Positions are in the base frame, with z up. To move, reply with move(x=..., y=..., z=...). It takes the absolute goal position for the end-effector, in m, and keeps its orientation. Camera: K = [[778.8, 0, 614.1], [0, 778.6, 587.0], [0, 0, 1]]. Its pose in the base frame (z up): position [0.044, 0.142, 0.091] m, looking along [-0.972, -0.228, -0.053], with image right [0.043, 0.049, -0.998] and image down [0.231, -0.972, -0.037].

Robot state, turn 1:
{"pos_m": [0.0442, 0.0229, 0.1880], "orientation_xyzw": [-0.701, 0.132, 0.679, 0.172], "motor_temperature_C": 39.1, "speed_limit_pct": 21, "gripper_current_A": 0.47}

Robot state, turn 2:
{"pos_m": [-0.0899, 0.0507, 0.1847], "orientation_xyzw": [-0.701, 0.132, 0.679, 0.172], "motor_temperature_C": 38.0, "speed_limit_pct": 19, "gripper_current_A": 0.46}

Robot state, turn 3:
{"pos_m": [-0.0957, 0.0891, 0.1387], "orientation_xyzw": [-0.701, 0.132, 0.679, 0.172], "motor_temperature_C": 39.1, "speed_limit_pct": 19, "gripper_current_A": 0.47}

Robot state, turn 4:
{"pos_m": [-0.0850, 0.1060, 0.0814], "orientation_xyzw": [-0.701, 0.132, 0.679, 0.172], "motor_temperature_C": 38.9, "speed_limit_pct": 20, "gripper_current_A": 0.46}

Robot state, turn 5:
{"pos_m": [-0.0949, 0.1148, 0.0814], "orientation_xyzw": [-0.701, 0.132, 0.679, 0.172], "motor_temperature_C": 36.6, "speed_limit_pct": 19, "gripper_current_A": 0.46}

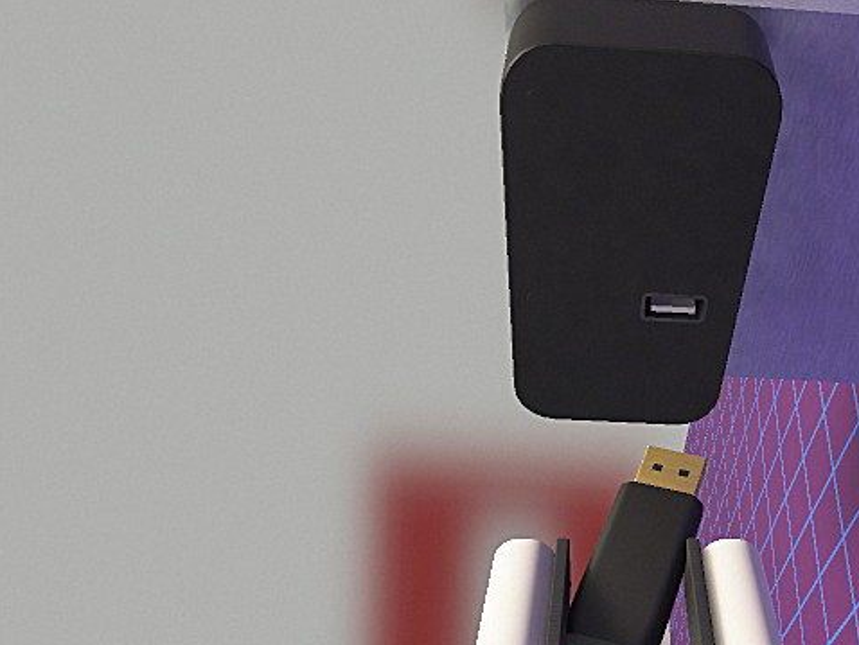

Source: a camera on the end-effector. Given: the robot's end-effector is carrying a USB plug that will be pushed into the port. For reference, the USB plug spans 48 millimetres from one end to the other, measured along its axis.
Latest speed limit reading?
19%
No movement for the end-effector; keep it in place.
move(x=-0.0949, y=0.1148, z=0.0814)
